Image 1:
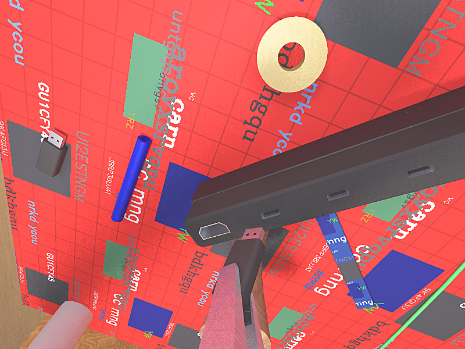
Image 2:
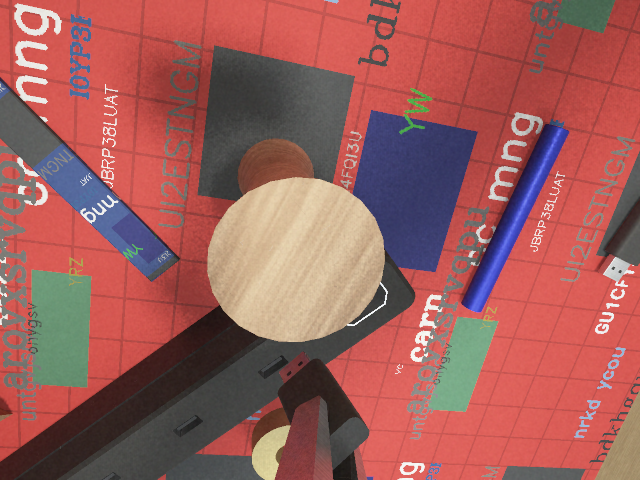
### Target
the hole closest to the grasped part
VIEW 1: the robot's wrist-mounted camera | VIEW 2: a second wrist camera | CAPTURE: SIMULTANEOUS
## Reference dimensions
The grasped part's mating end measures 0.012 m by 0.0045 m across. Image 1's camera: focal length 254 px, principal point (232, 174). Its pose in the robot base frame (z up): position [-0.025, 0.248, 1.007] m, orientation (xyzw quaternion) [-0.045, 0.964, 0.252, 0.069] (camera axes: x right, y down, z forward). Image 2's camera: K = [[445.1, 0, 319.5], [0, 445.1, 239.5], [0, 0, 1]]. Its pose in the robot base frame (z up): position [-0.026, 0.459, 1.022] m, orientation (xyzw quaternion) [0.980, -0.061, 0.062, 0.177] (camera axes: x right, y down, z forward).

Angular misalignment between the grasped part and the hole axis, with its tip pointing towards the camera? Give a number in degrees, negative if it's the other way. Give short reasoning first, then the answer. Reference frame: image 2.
Tip at (294, 365)
30 mm back along its center line: (319, 411)
If it were straight, that would be at (303, 423)
The difference has a component of 7.6 px nearer to the camera
At about 2.56 px/mm, that's 7.6 / 2.56 = 3.0 mm
Its back end leans asin(3.0 / 30) = 6° that way, so its tip points further from the camera
So: -6
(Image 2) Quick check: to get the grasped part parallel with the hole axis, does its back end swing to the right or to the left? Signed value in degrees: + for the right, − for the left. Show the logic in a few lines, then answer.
Tip at (294, 365)
30 mm back along its center line: (319, 411)
If it were straight, that would be at (303, 423)
The difference has a component of 17.7 px to the right
At about 3.22 px/mm, that's 17.7 / 3.22 = 5.5 mm
Its back end leans asin(5.5 / 30) = 11° that way, so its tip points to the left
So: -11
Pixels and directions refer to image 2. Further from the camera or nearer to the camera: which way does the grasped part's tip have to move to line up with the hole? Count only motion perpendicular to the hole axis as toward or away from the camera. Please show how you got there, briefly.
Image 2: tip at (294, 365), hole at (273, 367)
Image 1: tip at (255, 230), hole at (270, 214)
Let g be the gap along the axis, d the offset away from image 2's camera, and s the offset to the right in image 2
s ≈ 8.1 mm
In image 2 it looks 0.1 mm out along the axis: 0.59 g + 0.81 d - 0.03 s = 0.1
In image 1 it looks 10.8 mm out along the axis: 0.61 g - 0.79 d - 0.1 s = 10.8
Solving: g = 10.1 mm, d = -6.9 mm
So: Further
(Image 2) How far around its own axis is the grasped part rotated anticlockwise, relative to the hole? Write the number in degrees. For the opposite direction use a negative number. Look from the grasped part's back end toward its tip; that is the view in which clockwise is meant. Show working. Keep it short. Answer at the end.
Across its tip, its midline runs from (281, 375) to (306, 354)
Matched to the hole, that would run from (281, 375) to (306, 354)
So it's rolled about 0°
So: 0
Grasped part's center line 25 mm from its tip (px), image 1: (243, 261)
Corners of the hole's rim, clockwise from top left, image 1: (260, 214), (277, 209), (280, 214), (262, 219)
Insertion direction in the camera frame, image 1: [0.16, -0.48, 0.86]
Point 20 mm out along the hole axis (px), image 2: (275, 401)
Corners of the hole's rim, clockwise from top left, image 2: (257, 371), (282, 354), (289, 362), (264, 379)
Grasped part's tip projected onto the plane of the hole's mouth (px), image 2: (292, 349)
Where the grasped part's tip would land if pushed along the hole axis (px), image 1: (256, 220)
